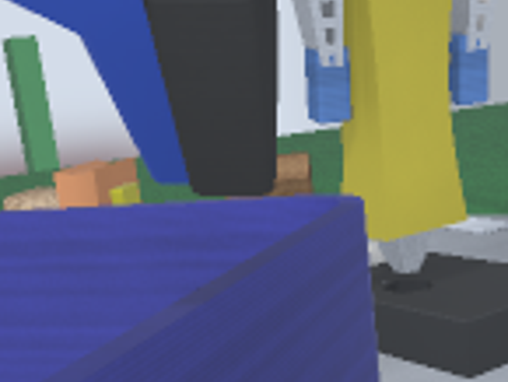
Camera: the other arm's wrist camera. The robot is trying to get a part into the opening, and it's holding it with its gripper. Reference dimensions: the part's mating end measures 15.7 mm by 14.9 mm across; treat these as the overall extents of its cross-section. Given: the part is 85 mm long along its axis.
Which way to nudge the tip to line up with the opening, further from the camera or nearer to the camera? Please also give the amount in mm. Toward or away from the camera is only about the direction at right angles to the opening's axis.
Unclear from this view: somewhere between 8.0 mm nearer and 11.0 mm further. A closer look or another angle would help.
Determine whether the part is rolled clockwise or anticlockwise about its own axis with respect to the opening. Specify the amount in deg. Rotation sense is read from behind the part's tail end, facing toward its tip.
Can't tell exactly from this view: probably between 13.0° clockwise and 19.0° anticlockwise. I'd look again from closer, or from another side.
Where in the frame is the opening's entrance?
(408, 286)
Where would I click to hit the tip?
(407, 270)
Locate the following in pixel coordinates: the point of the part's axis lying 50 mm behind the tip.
(394, 100)
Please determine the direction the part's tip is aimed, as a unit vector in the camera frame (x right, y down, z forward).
[0.10, 0.96, 0.27]
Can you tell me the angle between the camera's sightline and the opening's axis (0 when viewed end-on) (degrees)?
75.6°
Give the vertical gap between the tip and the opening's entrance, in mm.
4.9 mm
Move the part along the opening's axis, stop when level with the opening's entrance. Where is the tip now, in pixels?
(408, 286)
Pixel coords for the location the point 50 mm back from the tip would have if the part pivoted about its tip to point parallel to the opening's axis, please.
(394, 100)
